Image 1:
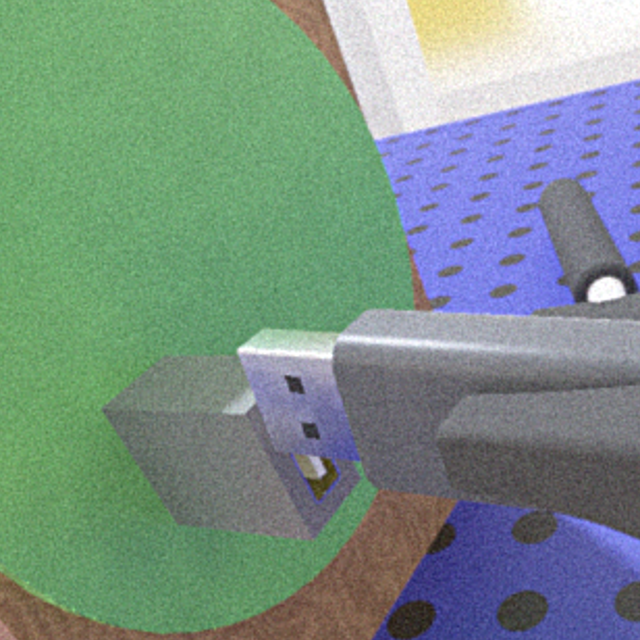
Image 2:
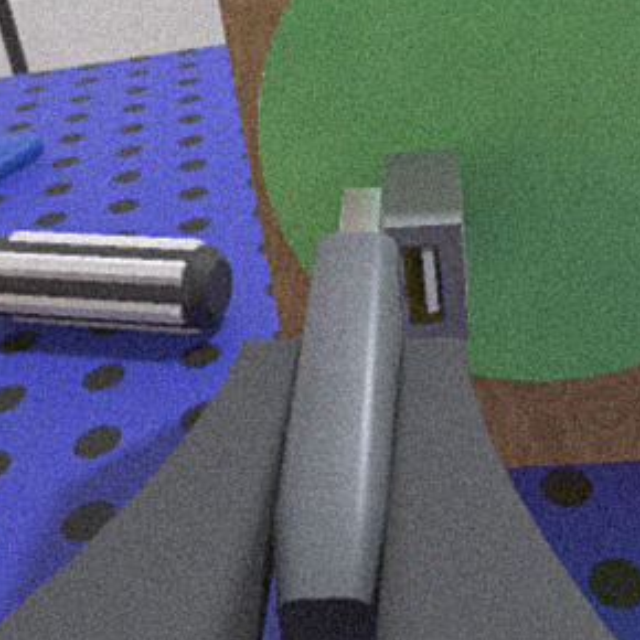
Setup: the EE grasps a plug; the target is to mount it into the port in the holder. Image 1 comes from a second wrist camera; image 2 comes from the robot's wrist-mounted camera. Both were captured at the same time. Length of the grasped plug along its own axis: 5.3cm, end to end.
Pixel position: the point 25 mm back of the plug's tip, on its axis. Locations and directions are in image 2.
x=353, y=374
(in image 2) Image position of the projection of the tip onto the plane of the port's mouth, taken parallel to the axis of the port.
x=369, y=206
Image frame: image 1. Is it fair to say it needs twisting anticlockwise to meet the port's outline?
Yes
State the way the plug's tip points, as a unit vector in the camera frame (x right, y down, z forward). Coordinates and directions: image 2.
[-0.02, -0.51, 0.86]
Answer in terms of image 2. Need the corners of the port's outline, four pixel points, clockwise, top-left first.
x=401, y=247, x=438, y=245, x=445, y=322, x=409, y=325
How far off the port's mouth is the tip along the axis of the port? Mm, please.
5 mm
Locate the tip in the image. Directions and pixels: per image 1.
x=268, y=391
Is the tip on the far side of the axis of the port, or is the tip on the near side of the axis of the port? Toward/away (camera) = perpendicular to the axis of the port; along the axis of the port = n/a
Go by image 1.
Near side
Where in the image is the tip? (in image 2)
x=365, y=227
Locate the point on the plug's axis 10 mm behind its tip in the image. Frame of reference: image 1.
x=353, y=399
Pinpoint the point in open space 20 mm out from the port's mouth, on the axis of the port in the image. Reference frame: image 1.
x=456, y=457
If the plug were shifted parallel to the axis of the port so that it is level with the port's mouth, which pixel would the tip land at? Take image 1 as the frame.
x=228, y=390
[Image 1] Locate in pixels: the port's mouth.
x=308, y=449
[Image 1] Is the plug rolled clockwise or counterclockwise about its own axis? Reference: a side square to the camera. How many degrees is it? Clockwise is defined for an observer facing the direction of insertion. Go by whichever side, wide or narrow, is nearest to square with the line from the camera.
36° counterclockwise
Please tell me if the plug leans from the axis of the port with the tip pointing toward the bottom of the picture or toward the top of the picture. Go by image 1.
Up
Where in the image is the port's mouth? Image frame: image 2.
x=423, y=286
